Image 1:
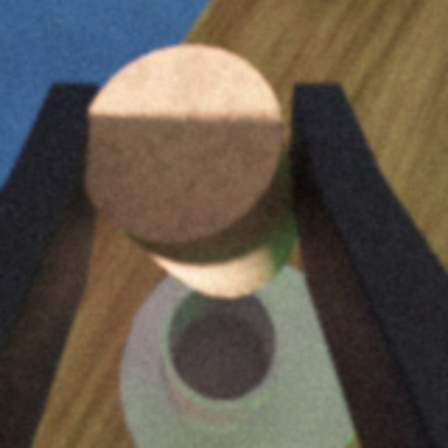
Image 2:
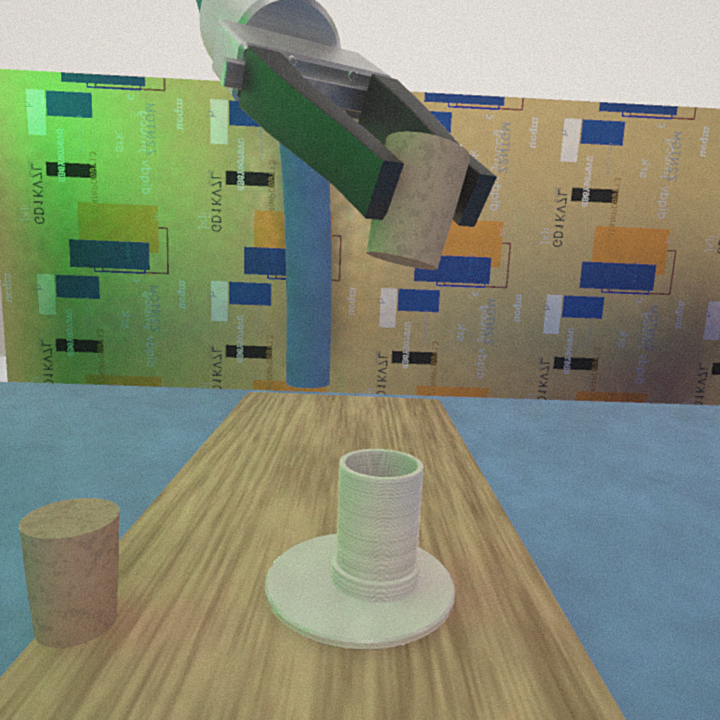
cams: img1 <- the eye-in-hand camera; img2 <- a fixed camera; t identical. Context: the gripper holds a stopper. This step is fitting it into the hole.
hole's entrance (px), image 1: (221, 339)
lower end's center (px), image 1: (228, 222)
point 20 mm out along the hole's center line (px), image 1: (223, 325)
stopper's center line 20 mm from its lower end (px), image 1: (208, 188)
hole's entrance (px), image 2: (381, 462)
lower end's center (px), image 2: (401, 261)
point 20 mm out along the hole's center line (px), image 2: (383, 417)
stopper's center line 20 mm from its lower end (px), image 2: (413, 210)
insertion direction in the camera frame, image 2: [-0.04, 0.98, 0.17]
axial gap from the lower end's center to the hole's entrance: 85.3 mm
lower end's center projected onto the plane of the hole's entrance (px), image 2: (390, 468)
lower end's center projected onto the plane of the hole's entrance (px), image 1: (221, 312)

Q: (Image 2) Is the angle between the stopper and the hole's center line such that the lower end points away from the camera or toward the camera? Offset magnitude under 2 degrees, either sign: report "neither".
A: toward

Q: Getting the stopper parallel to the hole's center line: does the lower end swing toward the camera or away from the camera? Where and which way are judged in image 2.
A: away

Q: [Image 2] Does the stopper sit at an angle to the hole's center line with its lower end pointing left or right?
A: left

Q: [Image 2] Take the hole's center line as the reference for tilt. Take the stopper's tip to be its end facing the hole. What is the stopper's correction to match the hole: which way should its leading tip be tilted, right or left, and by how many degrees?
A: Right, 10 degrees

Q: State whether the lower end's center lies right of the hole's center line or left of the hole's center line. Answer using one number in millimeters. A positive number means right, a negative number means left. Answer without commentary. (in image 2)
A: 3.9

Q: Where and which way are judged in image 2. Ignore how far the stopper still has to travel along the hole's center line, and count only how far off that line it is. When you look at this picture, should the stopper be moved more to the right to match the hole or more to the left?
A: left

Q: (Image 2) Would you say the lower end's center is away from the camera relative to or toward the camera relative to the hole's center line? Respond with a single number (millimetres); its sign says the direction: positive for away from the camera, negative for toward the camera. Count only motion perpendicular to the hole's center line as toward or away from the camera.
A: -6.0

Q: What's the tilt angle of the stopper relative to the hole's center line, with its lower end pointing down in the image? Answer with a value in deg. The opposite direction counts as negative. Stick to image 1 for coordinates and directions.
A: 1
